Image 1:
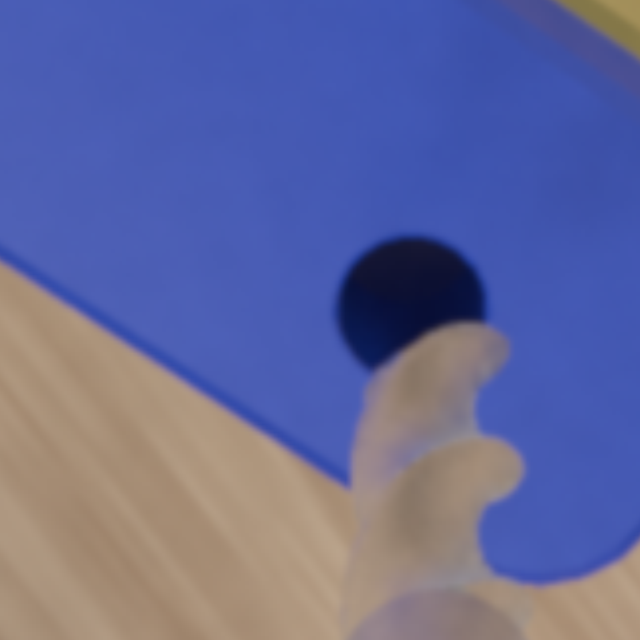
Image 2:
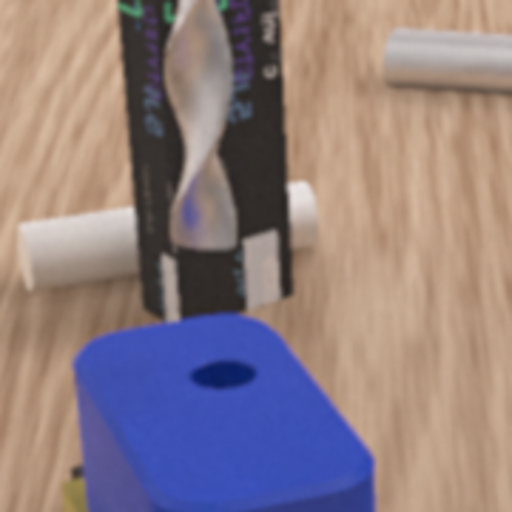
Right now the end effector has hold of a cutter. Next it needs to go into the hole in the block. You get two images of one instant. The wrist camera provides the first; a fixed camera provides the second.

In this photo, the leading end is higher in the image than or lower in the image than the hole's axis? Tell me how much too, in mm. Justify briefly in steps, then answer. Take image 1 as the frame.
Leading end at (437, 372), hole at (411, 311)
Gap along the axis ≈ 21.2 mm
Pushed straight in, it lands at (429, 295)
Its miss has a component of 16.0 px up in the image
Scale that way ≈ 14.95 px/mm
Offset = 16.0 / 14.95 = 1.1 mm
So: Higher, 1.1 mm
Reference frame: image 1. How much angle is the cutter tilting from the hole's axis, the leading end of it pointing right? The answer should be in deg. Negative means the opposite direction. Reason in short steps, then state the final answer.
Leading end at (437, 372)
30 mm back along its center line: (437, 521)
If it were straight, that would be at (451, 508)
The difference has a component of 13.6 px left
At about 19.15 px/mm, that's 13.6 / 19.15 = 0.7 mm
Its tail end leans asin(0.7 / 30) = 1° that way, so its leading end points right
So: 1
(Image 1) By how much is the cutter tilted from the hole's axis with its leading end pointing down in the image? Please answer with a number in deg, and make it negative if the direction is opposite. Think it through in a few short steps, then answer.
Leading end at (437, 372)
30 mm back along its center line: (437, 521)
If it were straight, that would be at (451, 508)
The difference has a component of 13.4 px down in the image
At about 18.42 px/mm, that's 13.4 / 18.42 = 0.7 mm
Its tail end leans asin(0.7 / 30) = 1° that way, so its leading end points up in the image
So: -1
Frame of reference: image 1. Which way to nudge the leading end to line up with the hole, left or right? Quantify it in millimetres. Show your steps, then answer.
Leading end at (437, 372), hole at (411, 311)
Gap along the axis ≈ 21.2 mm
Pushed straight in, it lands at (429, 295)
Its miss has a component of 17.7 px right
Scale that way ≈ 15.29 px/mm
Offset = 17.7 / 15.29 = 1.2 mm
So: Left, 1.2 mm
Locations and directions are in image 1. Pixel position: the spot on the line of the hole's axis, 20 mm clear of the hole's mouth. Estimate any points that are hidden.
(417, 384)
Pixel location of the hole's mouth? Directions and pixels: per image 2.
(223, 373)
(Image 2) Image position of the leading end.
(203, 242)
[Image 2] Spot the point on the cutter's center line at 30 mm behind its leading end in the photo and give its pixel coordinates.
(197, 42)
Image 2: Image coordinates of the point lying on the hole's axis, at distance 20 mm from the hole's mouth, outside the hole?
(215, 250)
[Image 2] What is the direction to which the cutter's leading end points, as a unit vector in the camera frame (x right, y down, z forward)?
[-0.03, 0.88, 0.47]
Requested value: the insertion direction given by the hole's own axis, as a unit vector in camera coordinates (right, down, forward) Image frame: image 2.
[0.00, 0.88, 0.47]
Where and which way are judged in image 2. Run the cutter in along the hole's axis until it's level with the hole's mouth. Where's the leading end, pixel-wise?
(212, 374)
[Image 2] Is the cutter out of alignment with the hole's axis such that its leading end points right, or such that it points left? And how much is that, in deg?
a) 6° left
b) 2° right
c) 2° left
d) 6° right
c
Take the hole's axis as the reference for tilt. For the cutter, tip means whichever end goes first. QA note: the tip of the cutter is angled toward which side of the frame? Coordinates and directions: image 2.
Left
